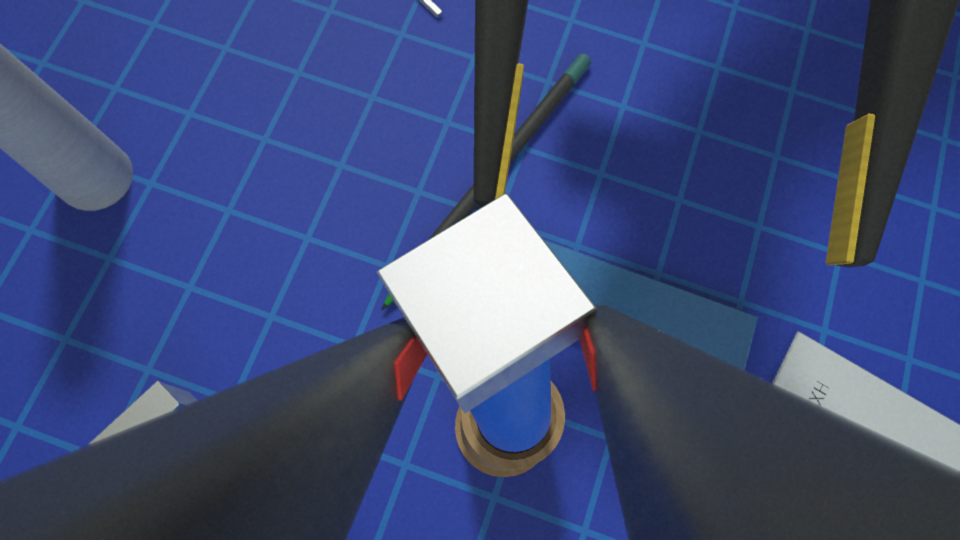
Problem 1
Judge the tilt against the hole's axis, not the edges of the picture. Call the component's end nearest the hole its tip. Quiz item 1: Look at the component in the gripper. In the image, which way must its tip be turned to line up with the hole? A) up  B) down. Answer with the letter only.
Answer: A

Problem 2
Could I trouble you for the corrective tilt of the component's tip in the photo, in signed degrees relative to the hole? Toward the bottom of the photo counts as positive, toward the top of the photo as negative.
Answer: -7°

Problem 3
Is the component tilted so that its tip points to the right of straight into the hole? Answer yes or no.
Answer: yes
